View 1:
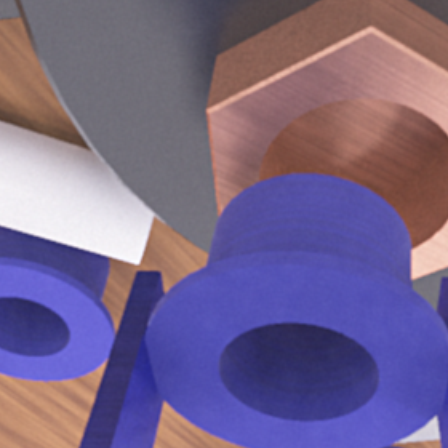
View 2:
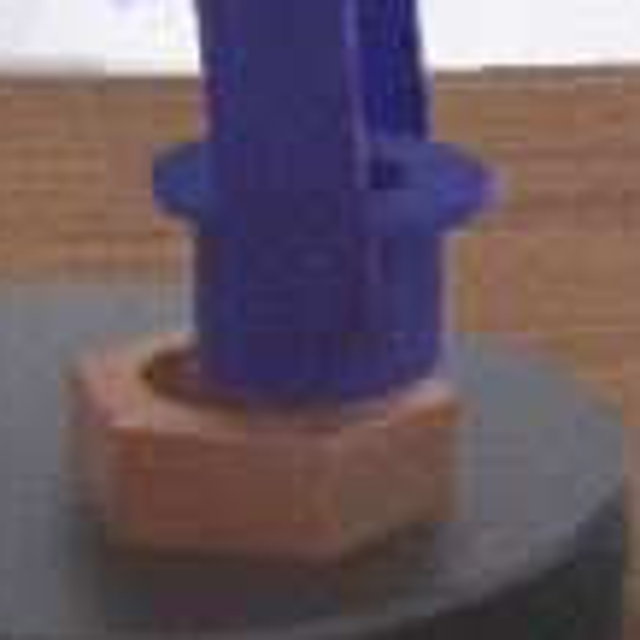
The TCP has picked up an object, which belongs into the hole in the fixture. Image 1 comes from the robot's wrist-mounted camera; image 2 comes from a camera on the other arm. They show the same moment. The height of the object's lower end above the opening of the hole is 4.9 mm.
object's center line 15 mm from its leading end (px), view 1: (303, 338)
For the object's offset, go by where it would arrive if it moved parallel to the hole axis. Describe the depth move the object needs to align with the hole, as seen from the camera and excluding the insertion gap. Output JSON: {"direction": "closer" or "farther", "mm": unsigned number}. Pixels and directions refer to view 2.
{"direction": "farther", "mm": 8}
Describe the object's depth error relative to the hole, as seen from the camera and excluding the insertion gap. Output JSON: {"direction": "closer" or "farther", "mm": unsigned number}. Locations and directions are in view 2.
{"direction": "closer", "mm": 8}
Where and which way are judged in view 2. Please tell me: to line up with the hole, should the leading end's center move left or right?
left
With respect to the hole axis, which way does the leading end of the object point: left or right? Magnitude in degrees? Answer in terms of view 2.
1° right
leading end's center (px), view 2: (316, 355)
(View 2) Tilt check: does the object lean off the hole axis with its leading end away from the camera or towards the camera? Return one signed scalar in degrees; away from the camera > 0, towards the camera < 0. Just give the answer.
3
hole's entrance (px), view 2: (262, 374)
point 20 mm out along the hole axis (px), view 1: (365, 298)
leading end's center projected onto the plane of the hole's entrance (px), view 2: (315, 398)
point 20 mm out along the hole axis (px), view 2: (268, 200)
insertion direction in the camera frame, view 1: [0.00, -0.75, 0.66]
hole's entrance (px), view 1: (360, 188)
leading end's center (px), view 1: (312, 253)
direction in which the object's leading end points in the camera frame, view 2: [-0.06, 0.97, 0.25]
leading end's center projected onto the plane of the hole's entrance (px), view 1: (312, 229)
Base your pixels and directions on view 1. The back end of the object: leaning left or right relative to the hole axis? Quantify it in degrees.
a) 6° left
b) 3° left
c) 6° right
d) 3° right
b
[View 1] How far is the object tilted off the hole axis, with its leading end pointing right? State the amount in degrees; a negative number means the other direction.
3
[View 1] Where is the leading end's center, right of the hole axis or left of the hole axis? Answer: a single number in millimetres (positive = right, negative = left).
-7
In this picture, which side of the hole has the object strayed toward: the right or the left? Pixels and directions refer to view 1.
It has strayed toward the left.
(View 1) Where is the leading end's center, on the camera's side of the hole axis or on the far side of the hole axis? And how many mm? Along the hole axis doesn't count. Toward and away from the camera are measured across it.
7 mm to the far side
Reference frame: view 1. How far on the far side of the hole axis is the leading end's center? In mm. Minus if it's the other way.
7
